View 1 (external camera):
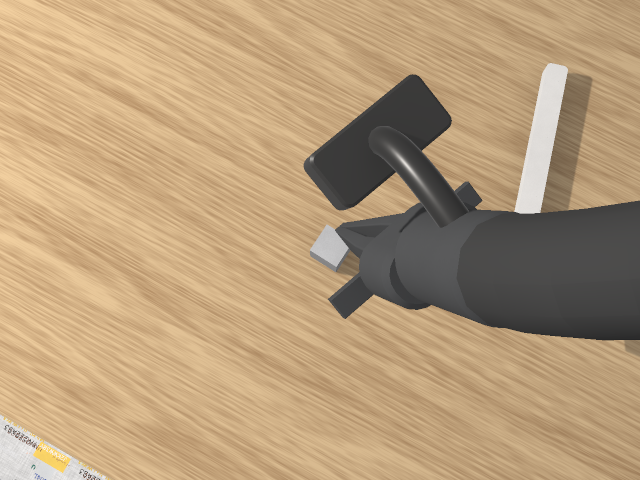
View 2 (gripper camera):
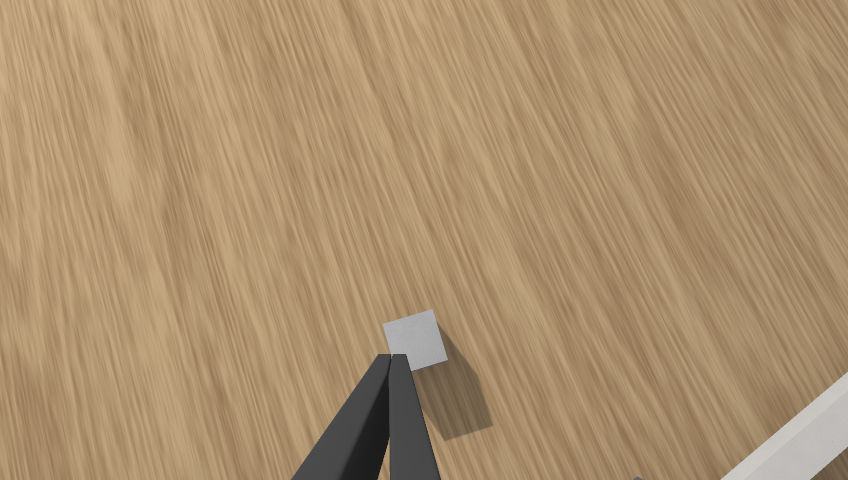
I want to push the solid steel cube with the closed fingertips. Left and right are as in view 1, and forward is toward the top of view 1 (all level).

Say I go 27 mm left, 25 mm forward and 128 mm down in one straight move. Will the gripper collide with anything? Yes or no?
Yes
